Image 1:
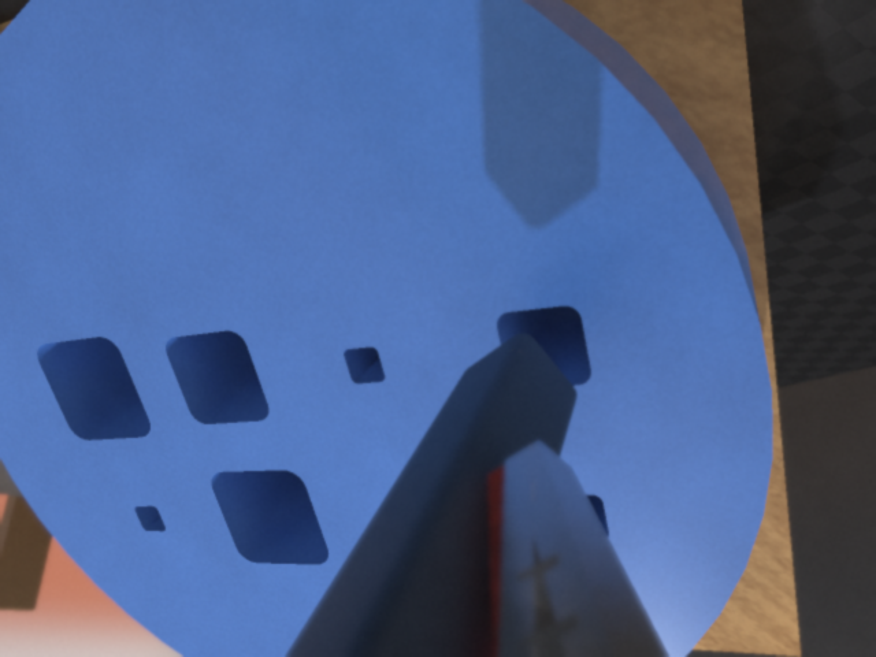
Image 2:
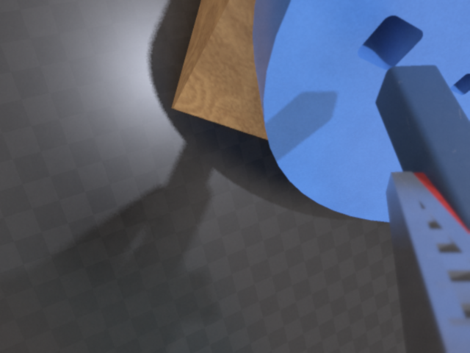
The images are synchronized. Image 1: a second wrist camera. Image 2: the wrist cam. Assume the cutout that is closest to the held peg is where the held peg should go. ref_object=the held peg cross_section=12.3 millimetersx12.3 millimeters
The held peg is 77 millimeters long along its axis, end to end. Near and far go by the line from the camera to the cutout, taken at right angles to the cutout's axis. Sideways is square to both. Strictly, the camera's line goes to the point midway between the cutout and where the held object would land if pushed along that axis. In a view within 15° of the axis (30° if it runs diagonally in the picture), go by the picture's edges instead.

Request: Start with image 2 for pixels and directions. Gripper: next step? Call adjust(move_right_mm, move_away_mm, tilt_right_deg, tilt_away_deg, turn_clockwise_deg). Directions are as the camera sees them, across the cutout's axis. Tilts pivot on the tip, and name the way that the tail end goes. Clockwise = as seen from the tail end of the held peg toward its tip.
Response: adjust(1.4, -0.7, 1, 1, 28)
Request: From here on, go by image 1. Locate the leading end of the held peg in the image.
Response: (519, 386)
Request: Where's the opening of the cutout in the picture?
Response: (543, 348)
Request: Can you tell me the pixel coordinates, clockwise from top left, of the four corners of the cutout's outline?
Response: (493, 313), (579, 303), (593, 384), (511, 390)
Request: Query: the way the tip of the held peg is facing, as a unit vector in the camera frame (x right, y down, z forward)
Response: [0.30, -0.38, 0.87]
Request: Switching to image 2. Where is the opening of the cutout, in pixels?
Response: (389, 44)
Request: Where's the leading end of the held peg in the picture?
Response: (405, 86)
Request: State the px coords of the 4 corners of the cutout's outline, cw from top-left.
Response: (390, 12), (427, 33), (389, 72), (353, 54)
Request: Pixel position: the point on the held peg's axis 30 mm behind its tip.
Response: (453, 183)
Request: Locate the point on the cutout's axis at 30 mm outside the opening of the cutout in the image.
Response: (431, 123)
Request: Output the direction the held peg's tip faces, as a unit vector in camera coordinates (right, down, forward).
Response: [-0.05, -0.79, 0.61]
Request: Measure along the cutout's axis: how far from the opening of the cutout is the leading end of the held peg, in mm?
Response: 15.8 mm
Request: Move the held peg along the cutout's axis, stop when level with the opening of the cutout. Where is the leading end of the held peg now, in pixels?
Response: (385, 48)
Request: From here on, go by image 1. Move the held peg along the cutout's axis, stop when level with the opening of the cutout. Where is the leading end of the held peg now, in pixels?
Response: (541, 339)
